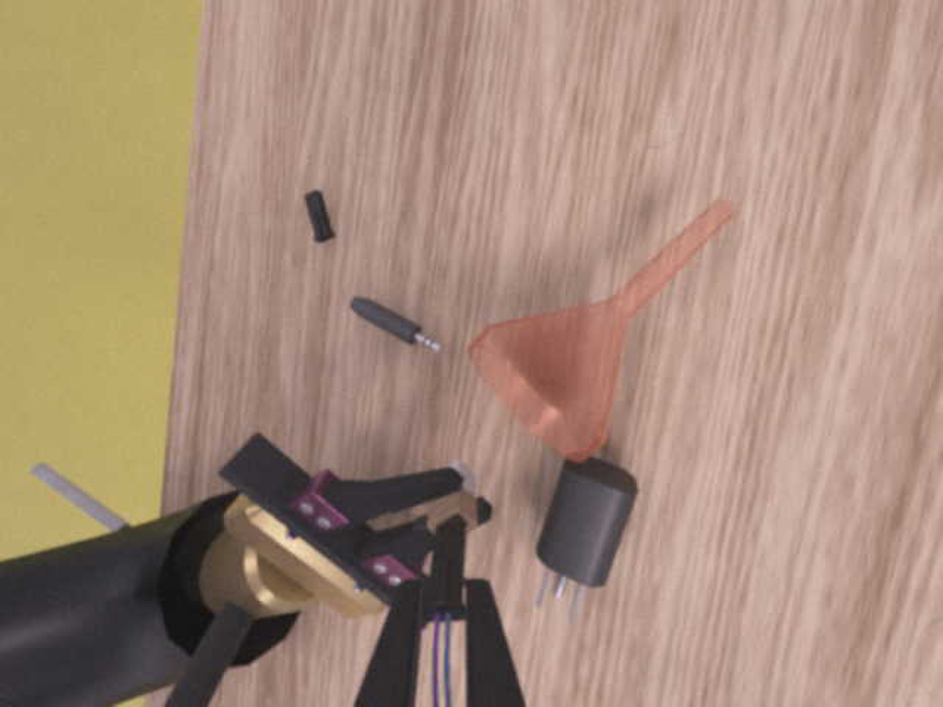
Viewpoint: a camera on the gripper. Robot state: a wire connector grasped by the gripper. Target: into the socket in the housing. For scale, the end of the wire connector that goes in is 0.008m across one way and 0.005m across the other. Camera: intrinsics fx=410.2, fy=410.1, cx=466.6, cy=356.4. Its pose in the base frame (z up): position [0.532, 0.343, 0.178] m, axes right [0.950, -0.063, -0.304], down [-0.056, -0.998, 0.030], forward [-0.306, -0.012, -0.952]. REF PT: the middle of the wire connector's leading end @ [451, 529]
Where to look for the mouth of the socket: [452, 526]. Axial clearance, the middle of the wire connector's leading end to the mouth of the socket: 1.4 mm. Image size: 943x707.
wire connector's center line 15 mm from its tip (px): [446, 578]
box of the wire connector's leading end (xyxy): [436, 522, 467, 537]
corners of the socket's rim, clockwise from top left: [433, 527], [457, 512], [470, 525], [446, 539]
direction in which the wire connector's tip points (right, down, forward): [0.05, -0.42, 0.90]
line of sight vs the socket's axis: 45°
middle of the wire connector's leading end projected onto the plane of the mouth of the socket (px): [451, 526]
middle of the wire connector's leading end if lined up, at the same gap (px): [452, 530]
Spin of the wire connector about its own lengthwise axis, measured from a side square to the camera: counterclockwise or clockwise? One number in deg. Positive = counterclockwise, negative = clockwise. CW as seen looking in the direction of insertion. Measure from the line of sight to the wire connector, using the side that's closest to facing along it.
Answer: 14
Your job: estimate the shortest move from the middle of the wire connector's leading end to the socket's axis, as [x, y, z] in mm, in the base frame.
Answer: [0.1, -0.1, -0.1]
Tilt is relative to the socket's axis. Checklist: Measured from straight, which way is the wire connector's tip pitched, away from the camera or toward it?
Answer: The tip is pitched 3° toward the camera.
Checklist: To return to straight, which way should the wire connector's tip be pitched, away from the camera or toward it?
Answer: The tip should be pitched 3° away from the camera.
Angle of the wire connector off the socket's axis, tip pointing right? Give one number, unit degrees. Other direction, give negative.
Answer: 3
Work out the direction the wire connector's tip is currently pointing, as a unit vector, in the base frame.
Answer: [-0.21, 0.41, -0.89]
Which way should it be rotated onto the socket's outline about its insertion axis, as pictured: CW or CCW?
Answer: CCW
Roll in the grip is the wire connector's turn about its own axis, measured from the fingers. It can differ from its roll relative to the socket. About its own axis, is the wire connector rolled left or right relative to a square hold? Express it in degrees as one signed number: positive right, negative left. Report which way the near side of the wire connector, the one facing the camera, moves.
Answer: -9
